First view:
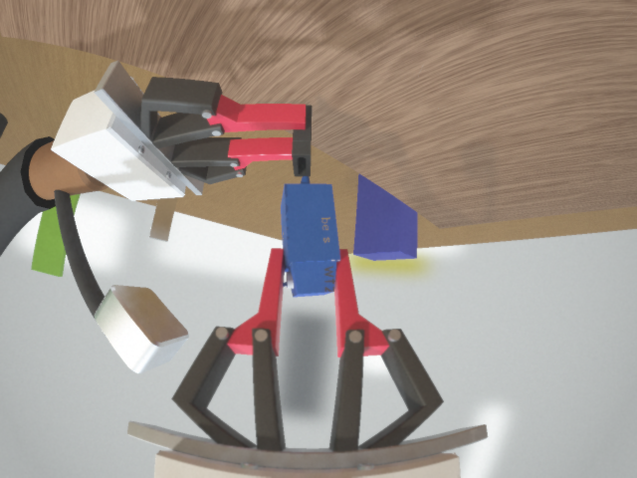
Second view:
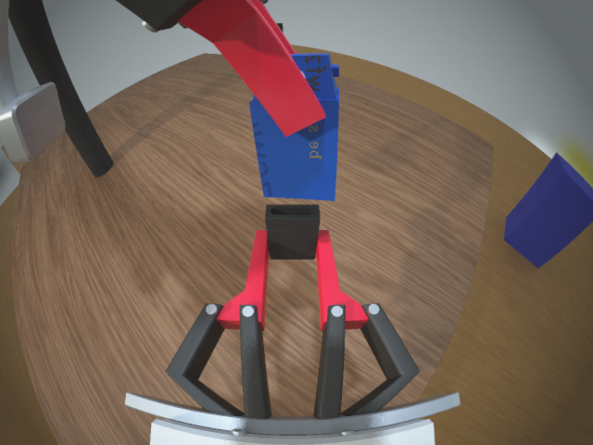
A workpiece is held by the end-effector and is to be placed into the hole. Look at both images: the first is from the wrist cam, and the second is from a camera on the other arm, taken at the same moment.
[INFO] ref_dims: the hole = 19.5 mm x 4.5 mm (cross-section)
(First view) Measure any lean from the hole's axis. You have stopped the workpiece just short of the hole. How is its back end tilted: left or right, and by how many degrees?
Right, 5°
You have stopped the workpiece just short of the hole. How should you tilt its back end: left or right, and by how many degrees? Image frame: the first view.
Left, 5°
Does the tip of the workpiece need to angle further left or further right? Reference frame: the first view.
Further right
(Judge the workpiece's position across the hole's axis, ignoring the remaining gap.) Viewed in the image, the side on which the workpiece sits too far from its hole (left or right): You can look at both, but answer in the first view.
Right
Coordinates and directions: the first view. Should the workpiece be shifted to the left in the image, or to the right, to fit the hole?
It should be shifted to the left.
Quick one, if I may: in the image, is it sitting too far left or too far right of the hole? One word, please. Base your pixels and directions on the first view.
right
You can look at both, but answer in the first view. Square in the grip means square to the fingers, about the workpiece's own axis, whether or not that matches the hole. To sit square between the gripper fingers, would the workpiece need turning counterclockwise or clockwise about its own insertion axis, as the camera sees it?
Counterclockwise
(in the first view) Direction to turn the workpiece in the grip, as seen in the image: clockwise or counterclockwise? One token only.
counterclockwise
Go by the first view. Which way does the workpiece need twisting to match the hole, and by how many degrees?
Counterclockwise, 10°
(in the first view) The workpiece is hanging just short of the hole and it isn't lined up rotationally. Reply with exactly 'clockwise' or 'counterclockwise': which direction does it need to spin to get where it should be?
counterclockwise
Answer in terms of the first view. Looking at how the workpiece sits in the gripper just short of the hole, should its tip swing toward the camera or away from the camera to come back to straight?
Its tip should swing 4° toward the camera.
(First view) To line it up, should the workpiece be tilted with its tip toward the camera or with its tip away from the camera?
Tilt it 4° with its tip toward the camera.
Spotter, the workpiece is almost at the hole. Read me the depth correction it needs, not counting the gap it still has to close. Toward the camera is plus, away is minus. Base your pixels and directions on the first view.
+4.5 mm
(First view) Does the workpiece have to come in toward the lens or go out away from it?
in
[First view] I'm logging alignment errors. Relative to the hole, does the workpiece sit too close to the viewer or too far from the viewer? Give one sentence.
It sits too far from the viewer.
